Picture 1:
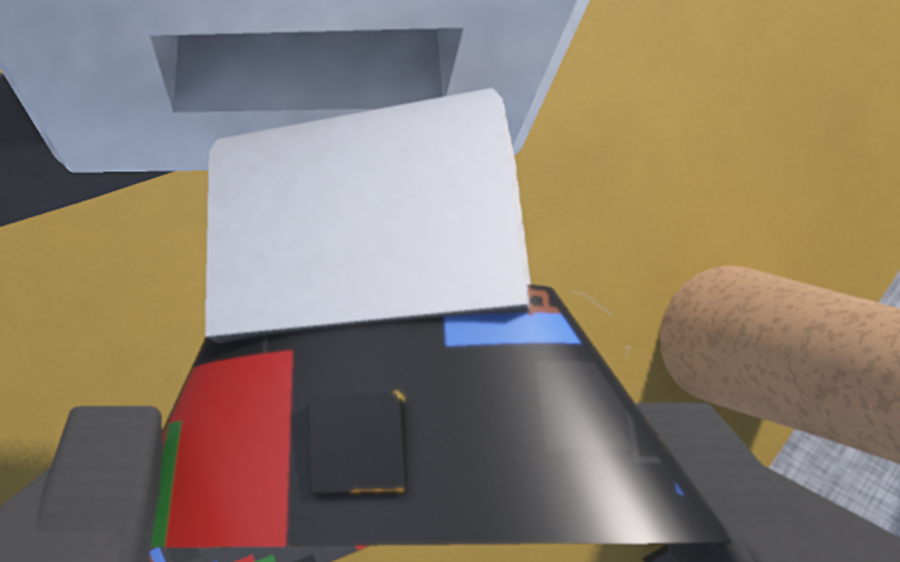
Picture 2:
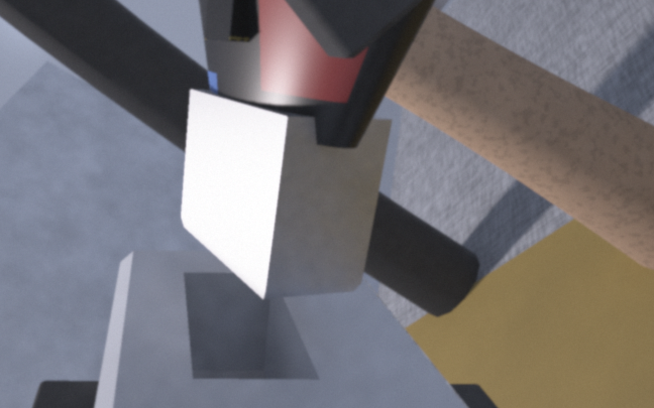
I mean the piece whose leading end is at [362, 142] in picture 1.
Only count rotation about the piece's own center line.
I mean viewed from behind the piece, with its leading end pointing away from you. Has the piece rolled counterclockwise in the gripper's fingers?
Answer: yes
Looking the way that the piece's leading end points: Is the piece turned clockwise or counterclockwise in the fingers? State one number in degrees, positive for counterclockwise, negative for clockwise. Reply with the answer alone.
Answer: 21.7
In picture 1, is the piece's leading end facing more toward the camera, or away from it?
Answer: away
